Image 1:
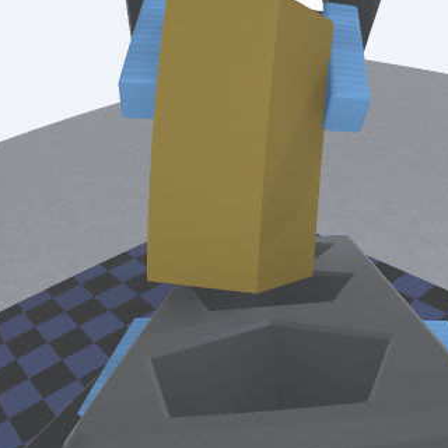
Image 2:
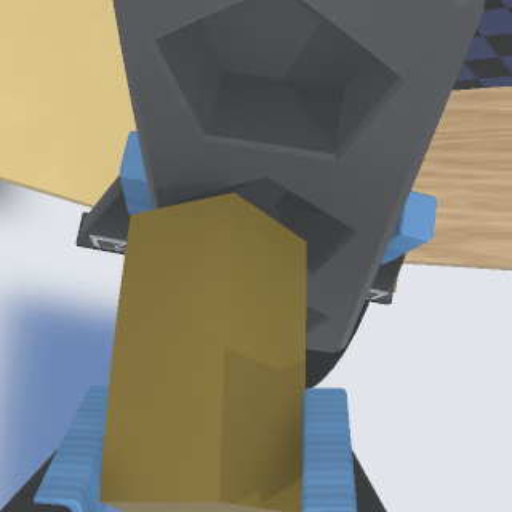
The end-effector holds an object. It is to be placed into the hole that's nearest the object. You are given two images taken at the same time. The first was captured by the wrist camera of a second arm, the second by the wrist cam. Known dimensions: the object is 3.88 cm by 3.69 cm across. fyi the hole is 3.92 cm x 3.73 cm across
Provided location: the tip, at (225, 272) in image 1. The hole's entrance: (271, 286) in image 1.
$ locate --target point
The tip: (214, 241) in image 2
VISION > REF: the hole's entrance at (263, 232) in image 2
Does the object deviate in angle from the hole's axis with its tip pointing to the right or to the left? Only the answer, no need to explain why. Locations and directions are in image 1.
left
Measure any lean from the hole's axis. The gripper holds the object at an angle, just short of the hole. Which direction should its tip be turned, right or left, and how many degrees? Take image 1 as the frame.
Right, 8 degrees
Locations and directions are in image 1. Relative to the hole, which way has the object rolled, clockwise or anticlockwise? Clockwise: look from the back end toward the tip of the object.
clockwise
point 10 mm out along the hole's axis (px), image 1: (267, 243)
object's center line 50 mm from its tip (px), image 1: (240, 51)
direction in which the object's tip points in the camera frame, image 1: [-0.09, 0.98, 0.18]
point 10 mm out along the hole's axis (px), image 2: (255, 271)
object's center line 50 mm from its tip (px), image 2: (201, 466)
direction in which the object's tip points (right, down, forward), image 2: [-0.01, -0.92, 0.39]
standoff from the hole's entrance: 4 mm
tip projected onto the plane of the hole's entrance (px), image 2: (218, 226)
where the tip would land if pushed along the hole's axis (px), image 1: (226, 289)
